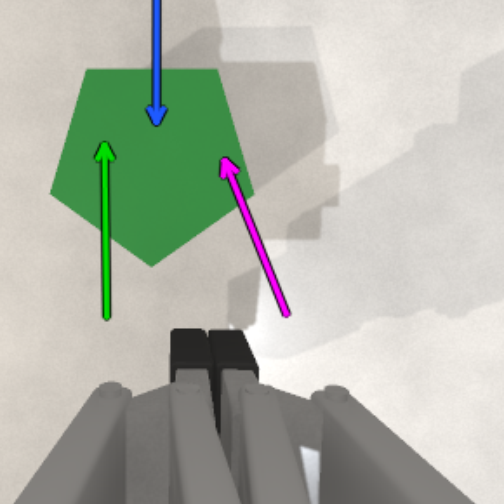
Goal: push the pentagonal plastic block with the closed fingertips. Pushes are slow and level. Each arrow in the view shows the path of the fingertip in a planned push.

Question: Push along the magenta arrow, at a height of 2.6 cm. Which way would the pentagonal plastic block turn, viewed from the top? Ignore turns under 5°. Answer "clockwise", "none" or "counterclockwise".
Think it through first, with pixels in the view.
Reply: The push goes from [286, 314] to [224, 160].
In the view, it goes mostly up.
The center of mass is at [154, 162].
The push's line passes right of the center of mass.
Pushing up, right of the center of mass, turns it counterclockwise.
Answer: counterclockwise
